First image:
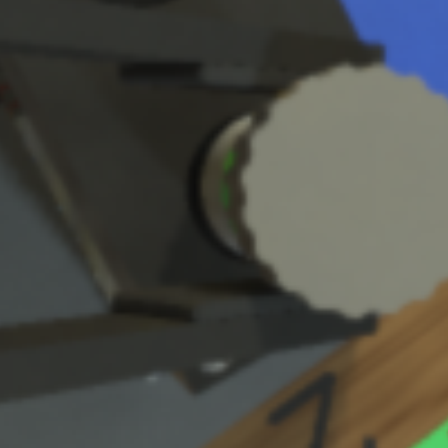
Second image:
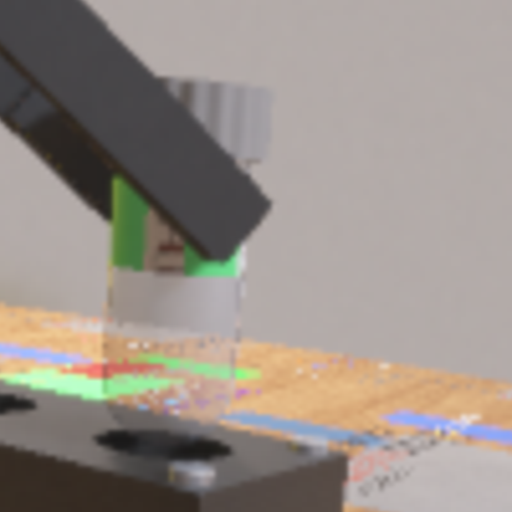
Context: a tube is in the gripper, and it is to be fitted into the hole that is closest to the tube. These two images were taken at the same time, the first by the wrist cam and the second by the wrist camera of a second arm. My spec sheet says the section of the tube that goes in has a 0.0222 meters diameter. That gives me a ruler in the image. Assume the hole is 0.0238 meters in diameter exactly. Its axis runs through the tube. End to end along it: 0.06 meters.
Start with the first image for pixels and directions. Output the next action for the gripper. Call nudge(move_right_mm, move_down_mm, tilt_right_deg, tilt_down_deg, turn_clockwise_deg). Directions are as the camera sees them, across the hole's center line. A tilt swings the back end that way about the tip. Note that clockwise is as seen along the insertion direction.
nudge(0.0, 0.3, 1, -1, 0)
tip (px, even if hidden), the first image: (264, 185)
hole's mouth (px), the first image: (263, 187)
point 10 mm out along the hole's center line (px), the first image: (278, 187)
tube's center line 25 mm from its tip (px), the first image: (299, 187)
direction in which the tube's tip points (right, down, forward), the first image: [-0.32, 0.03, 0.95]
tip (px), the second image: (162, 442)
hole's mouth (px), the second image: (163, 444)
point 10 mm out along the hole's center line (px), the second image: (168, 385)
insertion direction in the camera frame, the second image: [-0.07, 0.97, 0.22]
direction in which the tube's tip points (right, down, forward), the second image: [-0.06, 0.97, 0.24]
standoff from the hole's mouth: 0.2 mm
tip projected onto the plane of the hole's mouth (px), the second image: (162, 443)
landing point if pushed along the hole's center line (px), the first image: (264, 185)
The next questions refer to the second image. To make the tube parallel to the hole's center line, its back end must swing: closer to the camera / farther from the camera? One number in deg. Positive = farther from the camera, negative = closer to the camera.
1
